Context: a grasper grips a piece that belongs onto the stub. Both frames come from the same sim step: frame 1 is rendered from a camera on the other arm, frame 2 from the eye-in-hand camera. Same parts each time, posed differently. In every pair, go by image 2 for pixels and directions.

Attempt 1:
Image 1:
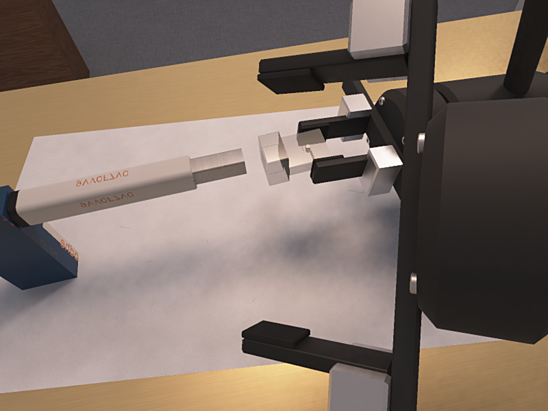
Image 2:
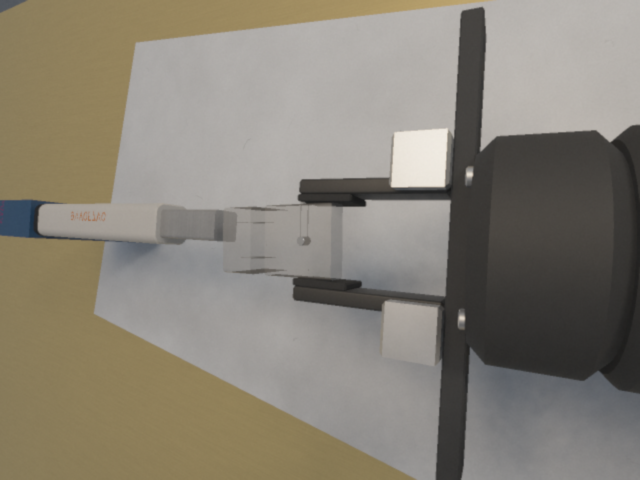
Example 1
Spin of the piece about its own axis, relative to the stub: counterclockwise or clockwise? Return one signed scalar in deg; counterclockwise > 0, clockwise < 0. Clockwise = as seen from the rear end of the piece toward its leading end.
3
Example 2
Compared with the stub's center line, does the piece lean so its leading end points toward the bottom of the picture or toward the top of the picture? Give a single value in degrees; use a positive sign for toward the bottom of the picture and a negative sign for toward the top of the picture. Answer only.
2
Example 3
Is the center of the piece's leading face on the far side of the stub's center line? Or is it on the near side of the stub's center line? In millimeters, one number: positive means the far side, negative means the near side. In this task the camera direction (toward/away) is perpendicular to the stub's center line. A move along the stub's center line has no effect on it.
-1.6
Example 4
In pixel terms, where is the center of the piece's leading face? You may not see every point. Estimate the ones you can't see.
(244, 239)

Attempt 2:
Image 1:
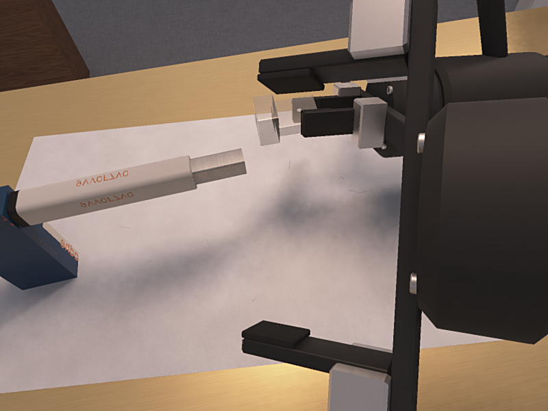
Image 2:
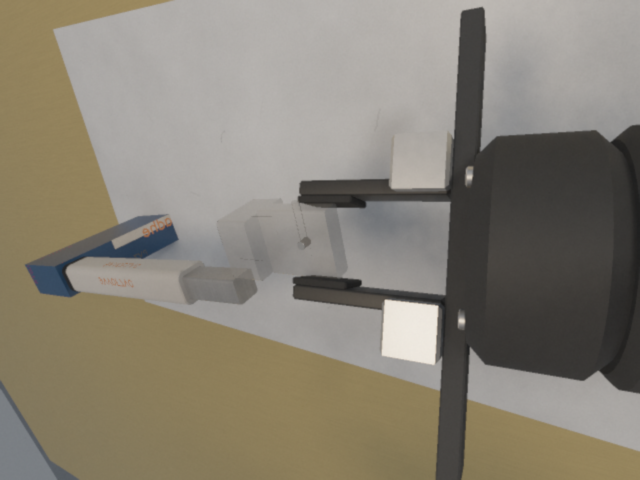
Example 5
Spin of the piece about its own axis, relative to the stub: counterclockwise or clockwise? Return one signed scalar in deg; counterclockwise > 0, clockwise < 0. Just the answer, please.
2
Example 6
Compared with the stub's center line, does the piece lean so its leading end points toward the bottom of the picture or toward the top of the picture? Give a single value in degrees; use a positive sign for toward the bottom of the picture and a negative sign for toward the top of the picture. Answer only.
-3
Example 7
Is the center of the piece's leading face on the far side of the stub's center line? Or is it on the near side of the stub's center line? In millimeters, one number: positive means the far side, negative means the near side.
-16.3
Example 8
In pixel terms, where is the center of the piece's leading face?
(244, 237)

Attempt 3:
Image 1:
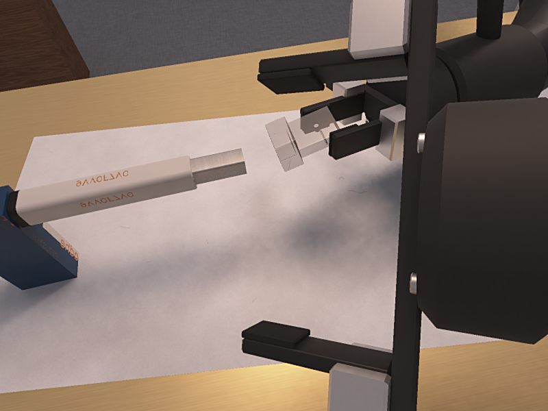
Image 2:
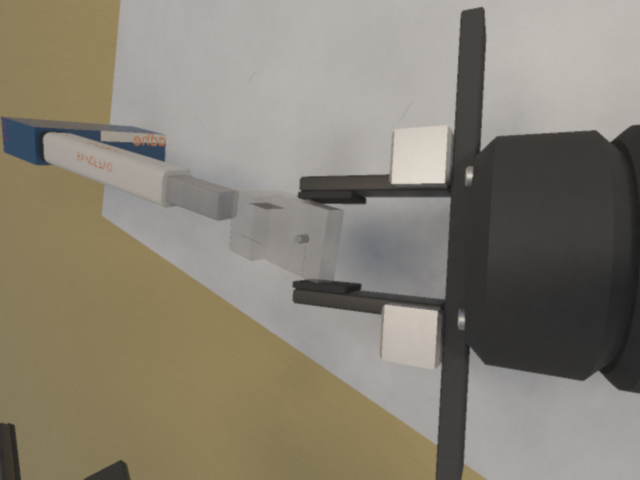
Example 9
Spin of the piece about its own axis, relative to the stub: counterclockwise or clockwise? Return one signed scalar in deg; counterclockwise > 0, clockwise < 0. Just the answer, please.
-1
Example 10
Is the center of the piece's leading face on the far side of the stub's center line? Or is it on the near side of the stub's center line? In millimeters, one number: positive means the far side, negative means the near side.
-4.6
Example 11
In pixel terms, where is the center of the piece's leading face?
(256, 219)

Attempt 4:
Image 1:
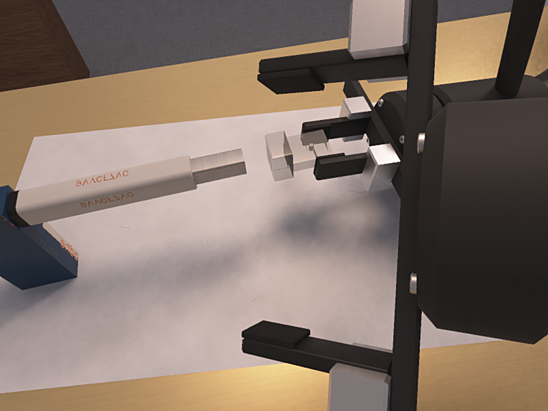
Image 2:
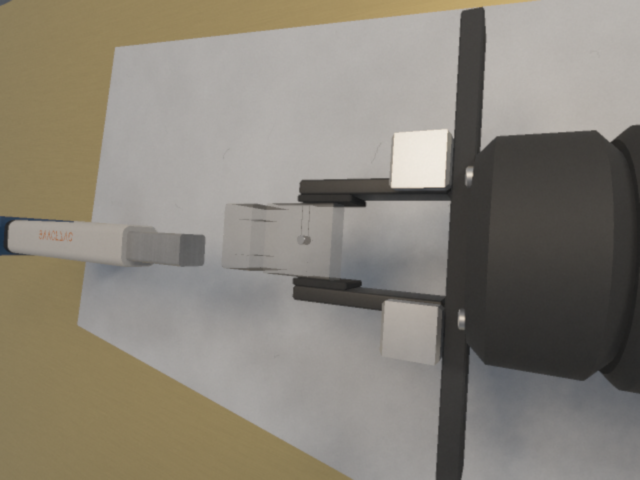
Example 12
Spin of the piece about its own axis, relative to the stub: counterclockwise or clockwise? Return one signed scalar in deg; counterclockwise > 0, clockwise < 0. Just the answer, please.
-1
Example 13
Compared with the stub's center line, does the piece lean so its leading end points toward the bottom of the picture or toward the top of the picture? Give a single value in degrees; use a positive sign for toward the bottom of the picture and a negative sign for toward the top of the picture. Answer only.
0
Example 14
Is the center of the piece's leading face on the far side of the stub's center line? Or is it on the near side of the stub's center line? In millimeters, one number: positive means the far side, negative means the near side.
9.1
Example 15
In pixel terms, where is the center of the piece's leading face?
(244, 237)

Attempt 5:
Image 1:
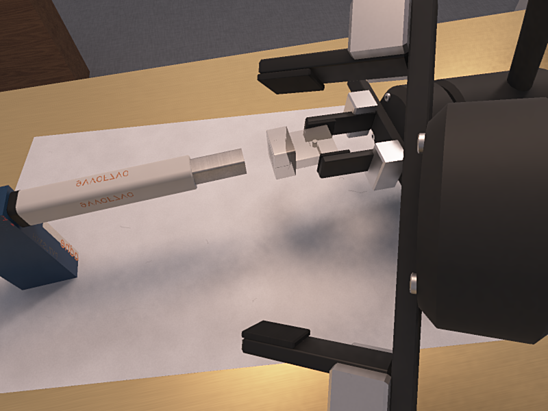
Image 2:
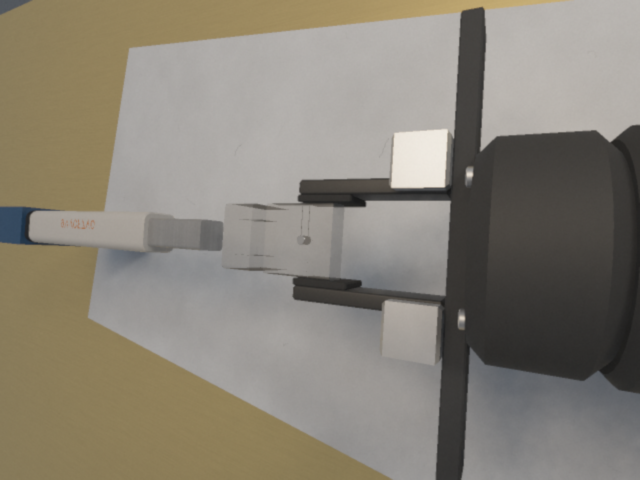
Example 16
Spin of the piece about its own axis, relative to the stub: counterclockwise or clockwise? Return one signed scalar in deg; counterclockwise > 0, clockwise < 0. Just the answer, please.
0
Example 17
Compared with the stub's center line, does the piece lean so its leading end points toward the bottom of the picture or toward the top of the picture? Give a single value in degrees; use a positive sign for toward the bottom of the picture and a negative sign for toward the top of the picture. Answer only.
0
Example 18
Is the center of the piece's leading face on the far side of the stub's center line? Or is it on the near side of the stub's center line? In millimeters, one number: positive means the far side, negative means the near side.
0.0
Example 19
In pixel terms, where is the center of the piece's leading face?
(244, 237)
